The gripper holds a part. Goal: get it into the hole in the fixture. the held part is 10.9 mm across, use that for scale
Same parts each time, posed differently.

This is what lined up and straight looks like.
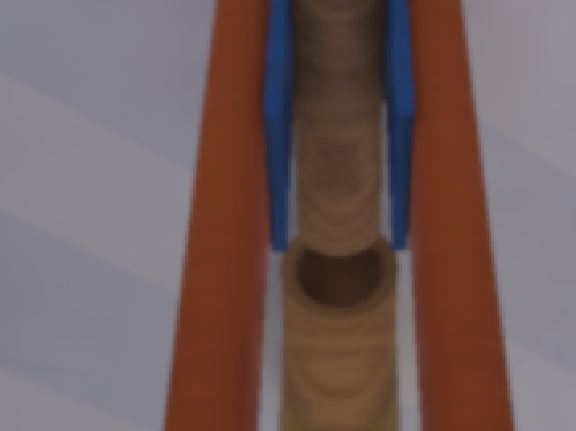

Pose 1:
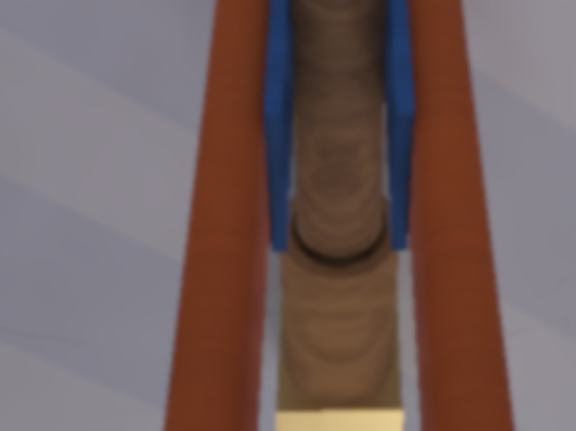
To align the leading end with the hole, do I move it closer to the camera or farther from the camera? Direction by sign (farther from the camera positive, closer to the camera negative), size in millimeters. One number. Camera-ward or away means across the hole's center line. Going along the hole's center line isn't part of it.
0

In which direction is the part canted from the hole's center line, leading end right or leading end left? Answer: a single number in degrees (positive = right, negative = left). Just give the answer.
0.0

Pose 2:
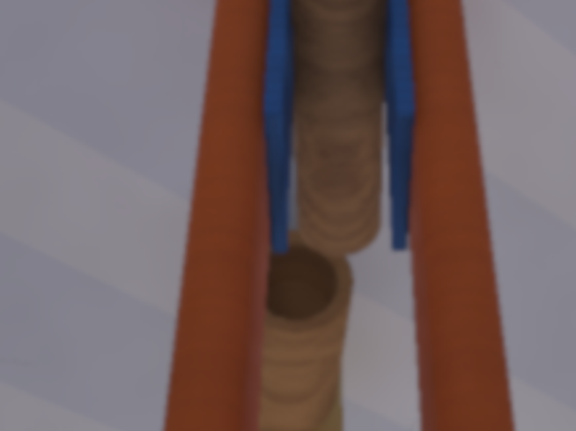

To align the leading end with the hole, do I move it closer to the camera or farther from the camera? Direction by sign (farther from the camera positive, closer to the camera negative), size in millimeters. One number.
0

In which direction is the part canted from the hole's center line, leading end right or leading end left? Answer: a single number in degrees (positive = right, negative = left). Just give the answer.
5.0

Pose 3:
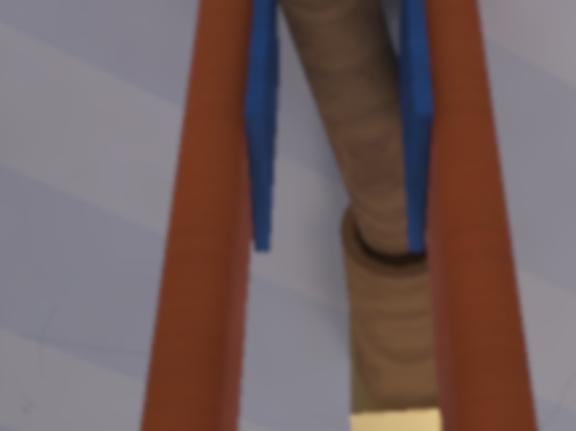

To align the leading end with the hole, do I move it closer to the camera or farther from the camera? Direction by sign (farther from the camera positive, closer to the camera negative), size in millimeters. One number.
0

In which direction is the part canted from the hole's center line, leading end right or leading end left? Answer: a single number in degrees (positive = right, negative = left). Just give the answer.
9.4

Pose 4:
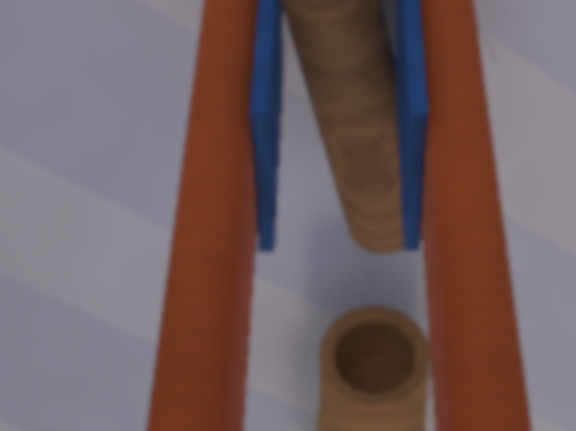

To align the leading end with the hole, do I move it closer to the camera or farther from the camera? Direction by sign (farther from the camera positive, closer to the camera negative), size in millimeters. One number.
-1

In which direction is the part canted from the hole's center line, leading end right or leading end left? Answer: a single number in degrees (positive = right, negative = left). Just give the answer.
11.1
